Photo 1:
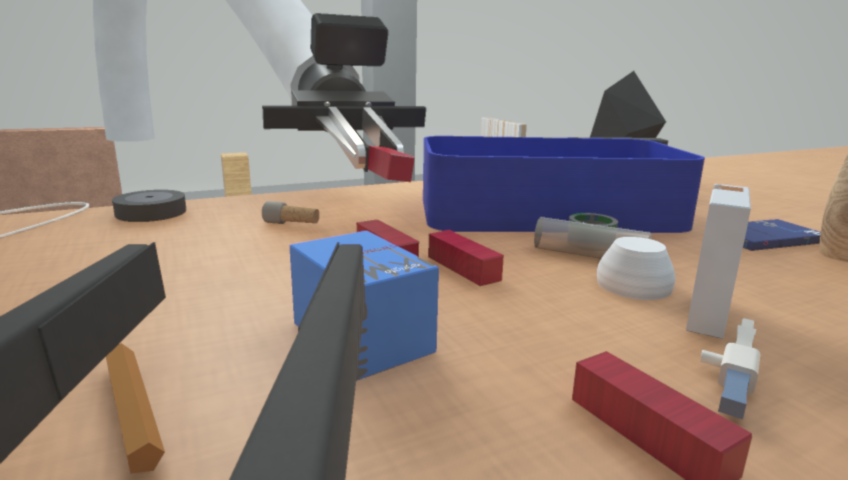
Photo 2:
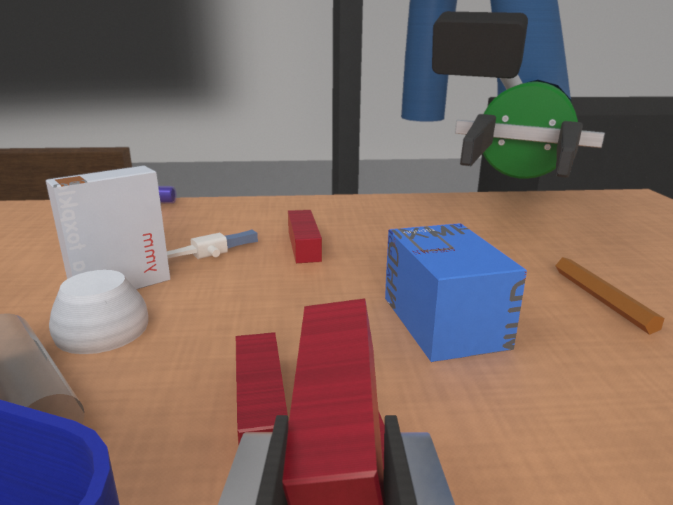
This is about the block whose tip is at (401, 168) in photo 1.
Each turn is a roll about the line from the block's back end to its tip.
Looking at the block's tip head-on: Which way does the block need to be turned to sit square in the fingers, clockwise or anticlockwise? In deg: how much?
9° anticlockwise

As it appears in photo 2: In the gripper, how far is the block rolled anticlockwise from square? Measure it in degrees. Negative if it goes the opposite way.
9

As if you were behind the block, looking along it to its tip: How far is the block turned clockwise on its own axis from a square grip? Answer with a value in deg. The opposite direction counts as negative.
-9
